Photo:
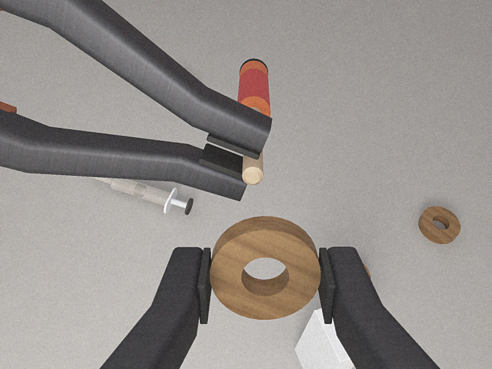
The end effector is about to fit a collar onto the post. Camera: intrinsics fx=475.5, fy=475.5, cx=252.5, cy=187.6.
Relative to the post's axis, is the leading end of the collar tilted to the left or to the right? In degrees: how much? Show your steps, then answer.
Leading end at (264, 261)
10 mm back along its center line: (265, 282)
If it were straight, that would be at (265, 285)
The difference has a component of 0.2 px to the right
At about 3.66 px/mm, that's 0.2 / 3.66 = 0.1 mm
Its rear end leans asin(0.1 / 10) = 1° that way, so its leading end points to the left
Answer: 1° left

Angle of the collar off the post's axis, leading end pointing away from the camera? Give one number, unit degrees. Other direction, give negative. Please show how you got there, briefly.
Leading end at (264, 261)
10 mm back along its center line: (265, 282)
If it were straight, that would be at (265, 285)
The difference has a component of 2.1 px nearer to the camera
At about 2.74 px/mm, that's 2.1 / 2.74 = 0.8 mm
Its rear end leans asin(0.8 / 10) = 5° that way, so its leading end points further from the camera
Answer: 5

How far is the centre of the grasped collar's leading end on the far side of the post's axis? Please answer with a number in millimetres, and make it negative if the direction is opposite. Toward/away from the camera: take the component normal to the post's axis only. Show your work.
Leading end at (264, 261), post at (252, 178)
Gap along the axis ≈ 21.1 mm
Pushed straight on, it lands at (263, 219)
Its miss has a component of 41.4 px further from the camera
Scale that way ≈ 2.62 px/mm
Offset = 41.4 / 2.62 = 15.8 mm
Answer: 15.8

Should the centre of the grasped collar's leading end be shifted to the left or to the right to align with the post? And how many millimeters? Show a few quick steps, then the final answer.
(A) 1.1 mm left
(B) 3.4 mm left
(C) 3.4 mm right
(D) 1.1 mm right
Leading end at (264, 261), post at (252, 178)
Gap along the axis ≈ 21.1 mm
Pushed straight on, it lands at (263, 219)
Its miss has a component of 10.5 px to the right
Scale that way ≈ 3.12 px/mm
Offset = 10.5 / 3.12 = 3.4 mm
Answer: B

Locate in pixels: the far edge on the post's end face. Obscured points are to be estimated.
(252, 183)

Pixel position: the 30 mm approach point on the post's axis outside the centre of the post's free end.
(252, 236)

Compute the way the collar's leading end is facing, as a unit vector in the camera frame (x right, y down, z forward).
[0.00, -0.45, 0.89]

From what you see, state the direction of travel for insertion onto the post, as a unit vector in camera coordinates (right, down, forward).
[0.01, -0.52, 0.85]
